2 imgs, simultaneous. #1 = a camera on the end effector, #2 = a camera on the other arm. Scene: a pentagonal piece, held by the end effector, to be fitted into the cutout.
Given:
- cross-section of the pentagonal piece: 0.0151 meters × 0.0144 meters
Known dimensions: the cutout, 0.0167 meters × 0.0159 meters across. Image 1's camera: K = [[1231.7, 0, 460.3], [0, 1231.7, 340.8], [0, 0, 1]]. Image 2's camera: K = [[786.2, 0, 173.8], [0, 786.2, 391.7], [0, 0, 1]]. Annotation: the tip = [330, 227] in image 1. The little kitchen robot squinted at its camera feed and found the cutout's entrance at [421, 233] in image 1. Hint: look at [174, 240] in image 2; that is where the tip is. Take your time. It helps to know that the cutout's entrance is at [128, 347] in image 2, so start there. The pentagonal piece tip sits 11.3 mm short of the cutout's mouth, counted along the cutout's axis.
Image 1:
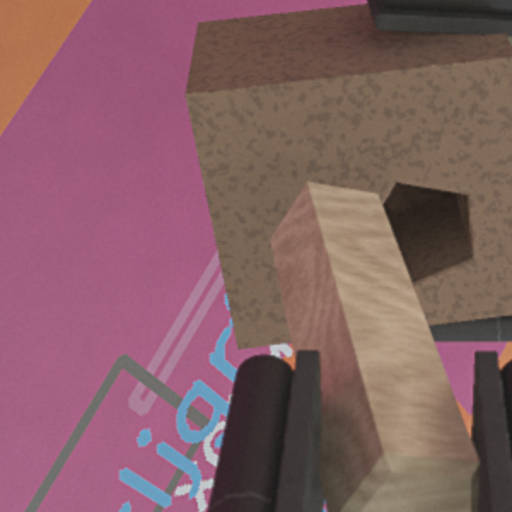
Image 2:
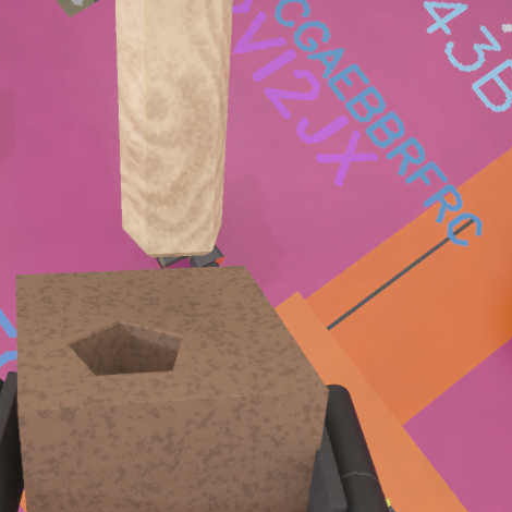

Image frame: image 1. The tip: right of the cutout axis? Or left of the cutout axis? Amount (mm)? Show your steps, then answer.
Tip at [330, 227], cutout at [421, 233]
Gap along the axis ≈ 11.3 mm
Pushed straight in, it lands at [327, 190]
Its miss has a component of 87.0 px left
Scale that way ≈ 7.11 px/mm
Offset = 87.0 / 7.11 = 12.2 mm
Answer: left, 12.2 mm

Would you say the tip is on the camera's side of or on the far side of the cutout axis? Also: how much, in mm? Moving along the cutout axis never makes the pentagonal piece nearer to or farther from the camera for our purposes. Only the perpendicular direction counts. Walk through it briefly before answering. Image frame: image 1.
Image 1: tip at [330, 227], cutout at [421, 233]
Image 2: tip at [174, 240], cutout at [128, 347]
Let g be the gap along the axis, d the offset away from image 1's camera, and s the offset to the right in image 1
s ≈ -12.2 mm
In image 1 it looks -3.1 mm out along the axis: 0.47 g + 0.88 d + 0.06 s = -3.1
In image 2 it looks 16.2 mm out along the axis: 0.89 g - 0.06 d - 0.46 s = 16.2
Solving: g = 11.3 mm, d = -8.7 mm
Answer: camera's side, 8.7 mm

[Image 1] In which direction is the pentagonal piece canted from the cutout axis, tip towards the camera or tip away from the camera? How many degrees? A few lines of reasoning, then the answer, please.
If it were straight, the pentagonal piece would be seen about 27° from end-on
It's seen about 29° from end-on
Its back end leans 29 - 27 = 2° away from the camera, so its tip points towards the camera
Answer: towards, 2°

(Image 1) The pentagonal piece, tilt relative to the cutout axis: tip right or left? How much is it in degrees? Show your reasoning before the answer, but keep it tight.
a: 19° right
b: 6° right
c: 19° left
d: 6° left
Tip at [330, 227]
50 mm back along its center line: [401, 468]
If it were straight, that would be at [346, 463]
The difference has a component of 52.9 px right
At about 10.27 px/mm, that's 52.9 / 10.27 = 5.2 mm
Its back end leans asin(5.2 / 50) = 6° that way, so its tip points left
Answer: d

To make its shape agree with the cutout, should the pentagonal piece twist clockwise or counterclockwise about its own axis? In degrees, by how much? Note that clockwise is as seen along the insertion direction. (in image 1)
counterclockwise, 3°
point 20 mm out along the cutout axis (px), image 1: [435, 305]
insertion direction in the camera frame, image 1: [-0.12, -0.54, 0.84]
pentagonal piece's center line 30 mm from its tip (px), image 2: [176, 23]
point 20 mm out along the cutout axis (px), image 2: [127, 210]
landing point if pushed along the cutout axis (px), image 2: [172, 308]

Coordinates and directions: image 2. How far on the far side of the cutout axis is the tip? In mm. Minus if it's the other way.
13.5

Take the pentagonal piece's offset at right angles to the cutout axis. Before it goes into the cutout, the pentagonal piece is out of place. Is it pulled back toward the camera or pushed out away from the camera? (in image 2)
Pushed out
